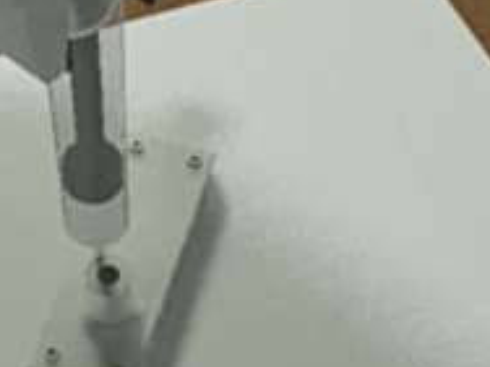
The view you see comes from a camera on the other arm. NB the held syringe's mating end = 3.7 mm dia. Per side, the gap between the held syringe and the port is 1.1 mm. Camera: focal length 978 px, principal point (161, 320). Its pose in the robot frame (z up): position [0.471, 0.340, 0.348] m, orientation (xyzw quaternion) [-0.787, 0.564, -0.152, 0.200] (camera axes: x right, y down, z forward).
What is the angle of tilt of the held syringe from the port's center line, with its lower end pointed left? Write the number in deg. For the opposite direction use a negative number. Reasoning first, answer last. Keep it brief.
Lower end at (99, 257)
50 mm back along its center line: (89, 128)
If it were straight, that would be at (89, 128)
The difference has a component of 0.0 px right
At about 4.79 px/mm, that's 0.0 / 4.79 = 0.0 mm
Its rear end leans asin(0.0 / 50) = 0° that way
So: 0
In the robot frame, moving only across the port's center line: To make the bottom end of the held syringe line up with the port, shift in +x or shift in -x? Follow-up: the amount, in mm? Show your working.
Move right ≈ 1.9 mm, along [0.40, -0.92, 0.00]
Move away from the camera ≈ -5.1 mm, along [0.92, 0.40, 0.00]
x: 1.9 × 0.4 + -5.1 × 0.92 = -3.9 mm
So: 3.9 mm -x
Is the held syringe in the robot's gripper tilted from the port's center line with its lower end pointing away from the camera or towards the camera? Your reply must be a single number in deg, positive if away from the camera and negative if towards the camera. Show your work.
If it were straight, the held syringe would be seen about 33° from end-on
It's seen about 33° from end-on
Its rear end leans 33 - 33 = 0°
So: 0
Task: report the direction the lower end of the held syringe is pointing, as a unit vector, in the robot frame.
[0.00, 0.00, -1.00]
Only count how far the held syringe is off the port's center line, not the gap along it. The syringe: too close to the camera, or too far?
Too far
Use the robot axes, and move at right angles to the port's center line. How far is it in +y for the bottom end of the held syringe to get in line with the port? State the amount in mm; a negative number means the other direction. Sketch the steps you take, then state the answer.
Move right ≈ 1.9 mm, along [0.40, -0.92, 0.00]
Move away from the camera ≈ -5.1 mm, along [0.92, 0.40, 0.00]
y: 1.9 × -0.92 + -5.1 × 0.4 = -3.8 mm
So: -3.8
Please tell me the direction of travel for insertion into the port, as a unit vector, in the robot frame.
[0.00, 0.00, -1.00]
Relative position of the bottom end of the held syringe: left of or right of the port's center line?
Left
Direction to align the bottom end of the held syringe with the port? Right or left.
Right
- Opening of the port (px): (108, 274)
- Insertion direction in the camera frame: [-0.01, 0.49, 0.87]
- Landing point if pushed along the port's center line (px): (99, 258)
